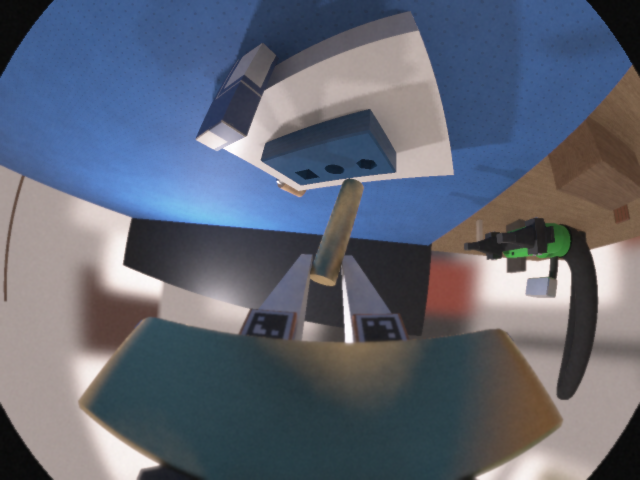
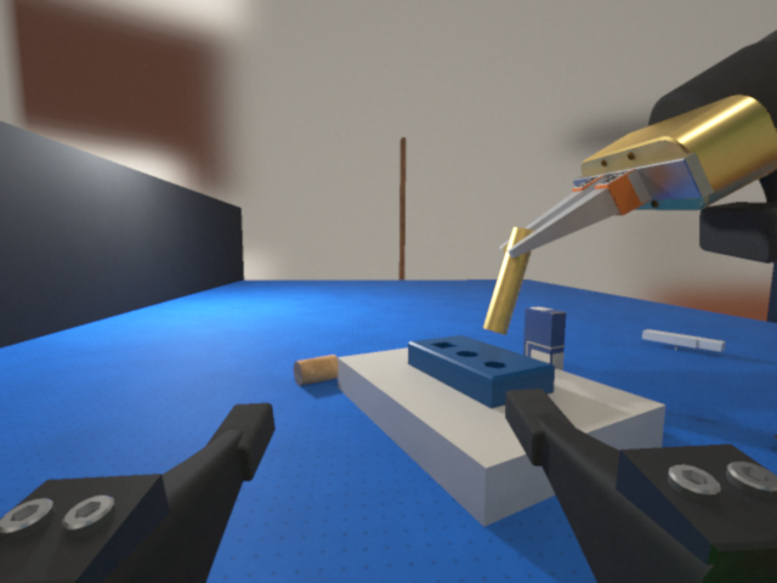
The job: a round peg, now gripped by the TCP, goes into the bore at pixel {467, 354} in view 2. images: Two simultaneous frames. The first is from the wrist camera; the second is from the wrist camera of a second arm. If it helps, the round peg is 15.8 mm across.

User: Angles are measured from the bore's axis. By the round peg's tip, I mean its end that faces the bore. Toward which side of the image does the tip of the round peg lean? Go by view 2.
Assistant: Left

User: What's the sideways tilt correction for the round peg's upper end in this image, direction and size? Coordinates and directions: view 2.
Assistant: Left, 15°

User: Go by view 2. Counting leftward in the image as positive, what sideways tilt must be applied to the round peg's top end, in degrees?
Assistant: 15°

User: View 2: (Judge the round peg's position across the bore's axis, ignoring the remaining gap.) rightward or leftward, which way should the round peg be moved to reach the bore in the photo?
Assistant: leftward

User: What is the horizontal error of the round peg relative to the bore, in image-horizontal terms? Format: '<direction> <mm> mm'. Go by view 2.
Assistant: right 17.9 mm

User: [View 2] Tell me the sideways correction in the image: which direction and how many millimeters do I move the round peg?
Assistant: Left, 17.9 mm

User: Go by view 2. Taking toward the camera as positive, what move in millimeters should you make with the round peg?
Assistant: -12.2 mm

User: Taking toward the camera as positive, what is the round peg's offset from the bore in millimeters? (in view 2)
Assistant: 12.2 mm

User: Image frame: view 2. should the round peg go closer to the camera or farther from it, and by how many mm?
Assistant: farther from the camera, 12.2 mm

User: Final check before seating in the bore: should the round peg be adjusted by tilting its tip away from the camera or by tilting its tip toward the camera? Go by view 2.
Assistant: It should be adjusted by tilting its tip 13° away from the camera.
